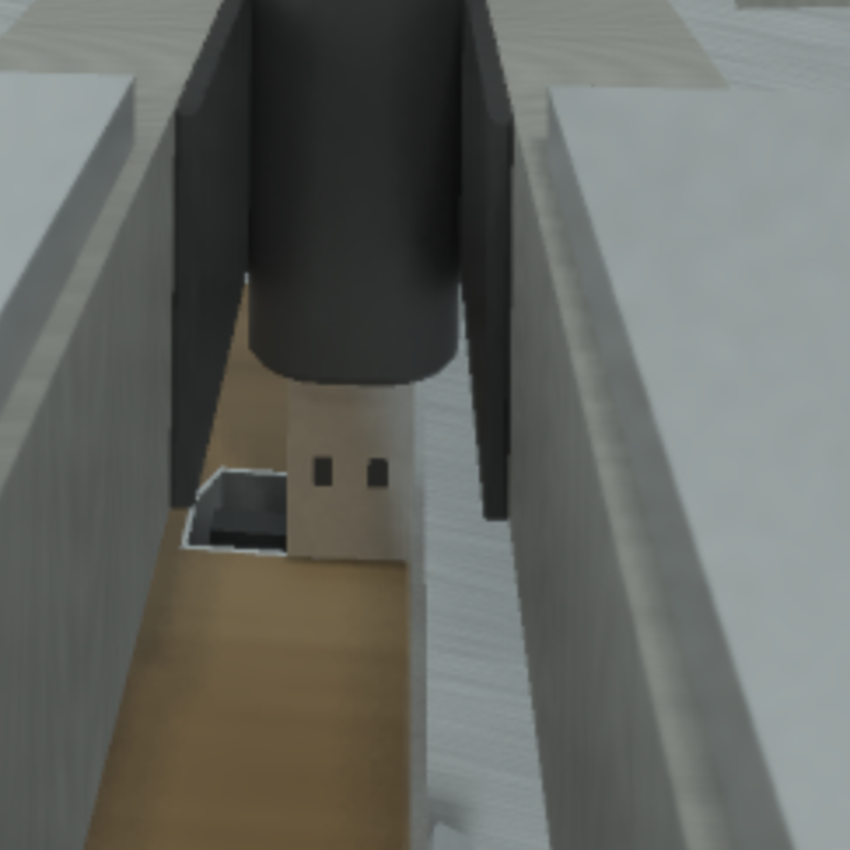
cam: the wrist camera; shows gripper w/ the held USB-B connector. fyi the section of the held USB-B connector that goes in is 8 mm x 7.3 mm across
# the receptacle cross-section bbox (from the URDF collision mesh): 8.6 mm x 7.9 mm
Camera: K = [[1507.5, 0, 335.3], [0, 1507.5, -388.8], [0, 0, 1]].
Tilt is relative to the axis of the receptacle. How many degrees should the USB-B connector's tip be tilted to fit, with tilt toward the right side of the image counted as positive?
-2°

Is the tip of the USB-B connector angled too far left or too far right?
Too far right

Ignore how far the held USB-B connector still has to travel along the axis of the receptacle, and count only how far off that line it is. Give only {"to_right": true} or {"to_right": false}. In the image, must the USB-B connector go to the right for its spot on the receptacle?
{"to_right": false}

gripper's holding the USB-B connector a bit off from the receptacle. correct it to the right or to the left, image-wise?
to the left

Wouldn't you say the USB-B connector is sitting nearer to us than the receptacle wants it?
Yes

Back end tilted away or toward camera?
away

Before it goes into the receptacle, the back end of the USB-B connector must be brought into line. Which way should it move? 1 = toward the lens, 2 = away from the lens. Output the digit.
1
